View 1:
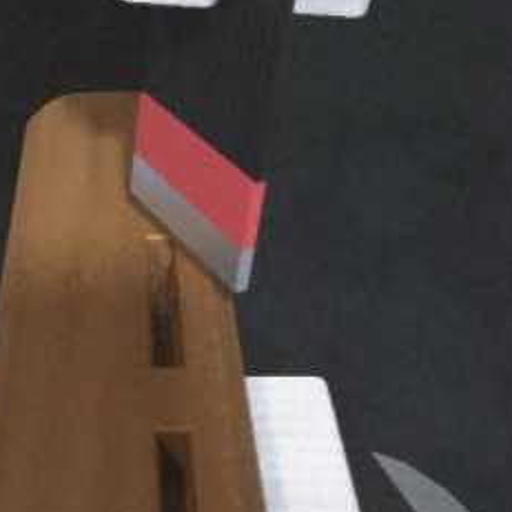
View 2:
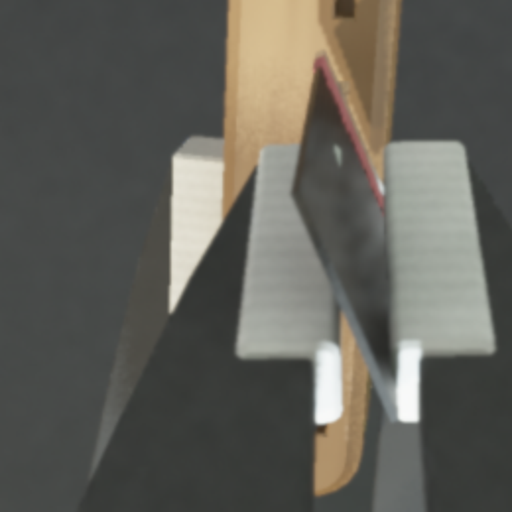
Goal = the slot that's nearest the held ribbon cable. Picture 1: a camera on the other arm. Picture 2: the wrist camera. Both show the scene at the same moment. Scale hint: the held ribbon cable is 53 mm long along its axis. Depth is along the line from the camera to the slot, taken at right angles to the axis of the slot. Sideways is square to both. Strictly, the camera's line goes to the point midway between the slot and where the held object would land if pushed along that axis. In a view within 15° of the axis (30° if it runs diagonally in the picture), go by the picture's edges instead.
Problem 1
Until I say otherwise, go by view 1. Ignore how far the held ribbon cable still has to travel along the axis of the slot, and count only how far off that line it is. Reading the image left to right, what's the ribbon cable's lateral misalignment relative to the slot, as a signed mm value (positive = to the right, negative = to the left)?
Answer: +1.6 mm
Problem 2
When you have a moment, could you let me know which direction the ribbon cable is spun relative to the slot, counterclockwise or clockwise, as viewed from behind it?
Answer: Counterclockwise
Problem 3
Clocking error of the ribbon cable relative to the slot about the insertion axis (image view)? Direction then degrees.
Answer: CCW 26 deg
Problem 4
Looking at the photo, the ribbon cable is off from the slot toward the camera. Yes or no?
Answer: No
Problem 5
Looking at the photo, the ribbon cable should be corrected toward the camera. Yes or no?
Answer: Yes
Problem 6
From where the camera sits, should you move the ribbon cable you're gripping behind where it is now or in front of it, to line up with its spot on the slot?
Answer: In front
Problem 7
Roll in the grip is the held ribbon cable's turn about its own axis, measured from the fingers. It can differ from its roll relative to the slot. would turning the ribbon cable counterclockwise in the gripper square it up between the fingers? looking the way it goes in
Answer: no
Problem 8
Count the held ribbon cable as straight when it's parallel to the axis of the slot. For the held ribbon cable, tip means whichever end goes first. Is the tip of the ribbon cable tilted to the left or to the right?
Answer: The tip is tilted to the left.
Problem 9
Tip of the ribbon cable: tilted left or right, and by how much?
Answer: Left by 5°
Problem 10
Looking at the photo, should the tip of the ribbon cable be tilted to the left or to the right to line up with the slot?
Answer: To the right.
